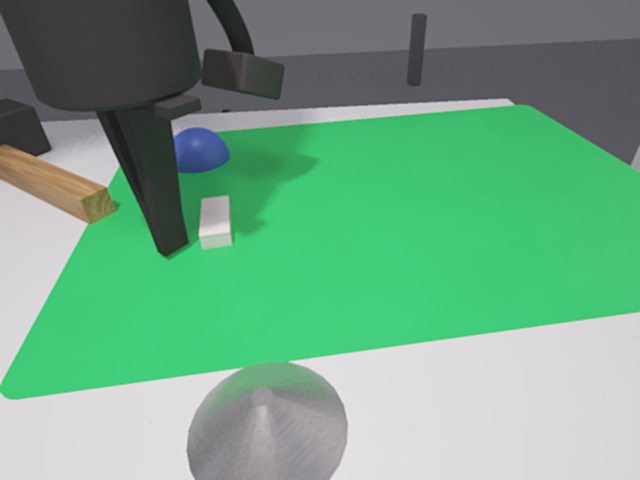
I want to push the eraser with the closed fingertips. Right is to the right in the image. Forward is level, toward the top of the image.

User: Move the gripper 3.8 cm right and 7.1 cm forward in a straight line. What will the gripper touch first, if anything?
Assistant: The eraser
